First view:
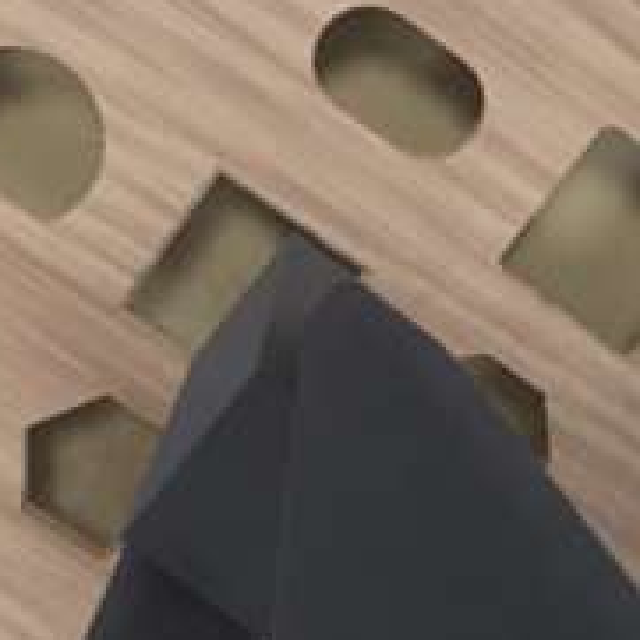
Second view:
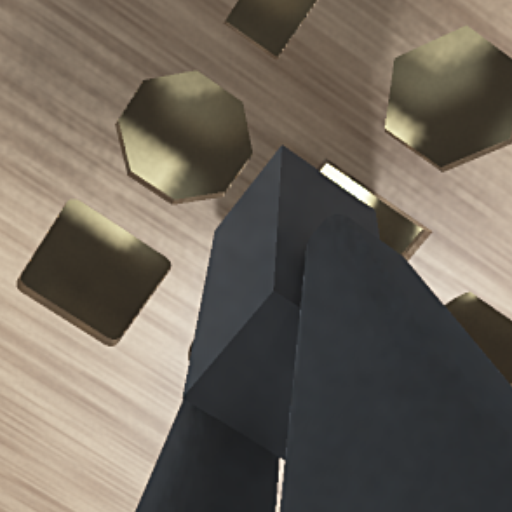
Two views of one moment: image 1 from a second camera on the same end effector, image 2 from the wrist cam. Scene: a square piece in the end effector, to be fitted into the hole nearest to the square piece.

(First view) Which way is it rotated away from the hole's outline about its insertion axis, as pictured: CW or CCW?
CW
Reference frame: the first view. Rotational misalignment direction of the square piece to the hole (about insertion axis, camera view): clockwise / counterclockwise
clockwise
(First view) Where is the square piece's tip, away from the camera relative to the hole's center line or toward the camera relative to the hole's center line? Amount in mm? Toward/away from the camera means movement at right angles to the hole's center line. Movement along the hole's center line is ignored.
Away, 4 mm
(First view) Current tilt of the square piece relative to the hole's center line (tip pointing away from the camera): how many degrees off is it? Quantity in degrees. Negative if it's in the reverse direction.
4.2
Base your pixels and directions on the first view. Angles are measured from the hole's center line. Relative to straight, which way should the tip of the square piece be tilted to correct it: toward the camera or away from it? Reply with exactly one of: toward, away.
toward
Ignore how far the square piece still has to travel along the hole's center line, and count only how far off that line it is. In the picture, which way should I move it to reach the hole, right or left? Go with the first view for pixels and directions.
left
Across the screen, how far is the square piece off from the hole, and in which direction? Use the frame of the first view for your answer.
7 mm to the right
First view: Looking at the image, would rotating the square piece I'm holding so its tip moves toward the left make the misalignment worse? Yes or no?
No
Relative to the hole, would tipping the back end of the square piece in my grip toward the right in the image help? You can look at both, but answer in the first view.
Yes
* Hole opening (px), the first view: (242, 293)
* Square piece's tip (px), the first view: (308, 343)
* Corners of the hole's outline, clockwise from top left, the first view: (219, 173), (366, 274), (264, 405), (121, 311)
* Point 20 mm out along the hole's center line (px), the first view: (227, 370)
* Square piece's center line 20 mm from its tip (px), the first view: (297, 412)
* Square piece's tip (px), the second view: (294, 220)
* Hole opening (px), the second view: (339, 245)
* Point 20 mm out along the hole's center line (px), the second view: (340, 300)
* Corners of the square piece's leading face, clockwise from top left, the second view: (282, 144), (375, 209), (305, 290), (214, 230)
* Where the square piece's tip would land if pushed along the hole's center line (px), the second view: (294, 215)
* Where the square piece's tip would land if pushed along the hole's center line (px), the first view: (309, 336)
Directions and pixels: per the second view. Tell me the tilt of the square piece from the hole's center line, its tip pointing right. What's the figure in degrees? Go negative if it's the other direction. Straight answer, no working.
-1.9
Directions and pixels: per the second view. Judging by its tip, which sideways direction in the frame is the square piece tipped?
Left
